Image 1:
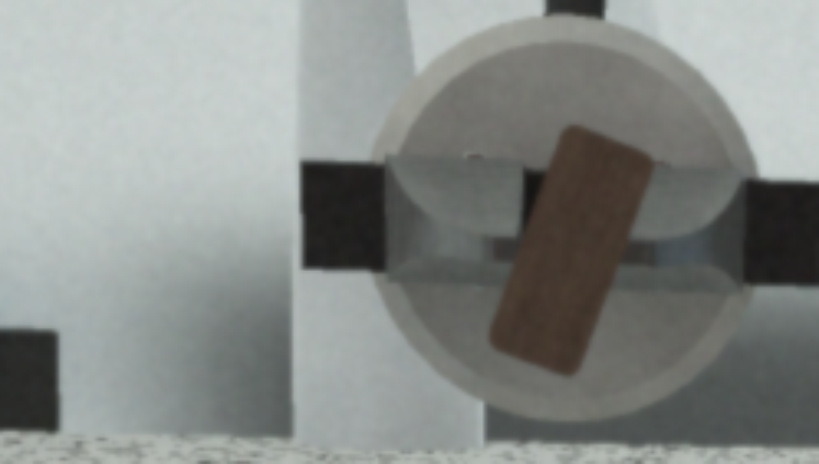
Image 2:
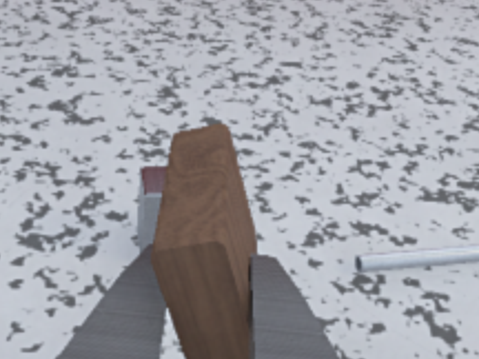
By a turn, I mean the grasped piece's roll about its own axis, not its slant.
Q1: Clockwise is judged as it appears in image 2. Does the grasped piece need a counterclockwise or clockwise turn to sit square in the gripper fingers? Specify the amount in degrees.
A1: Clockwise, 19 deg

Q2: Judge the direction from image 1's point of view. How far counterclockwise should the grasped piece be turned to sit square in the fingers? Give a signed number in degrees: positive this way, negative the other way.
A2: 19
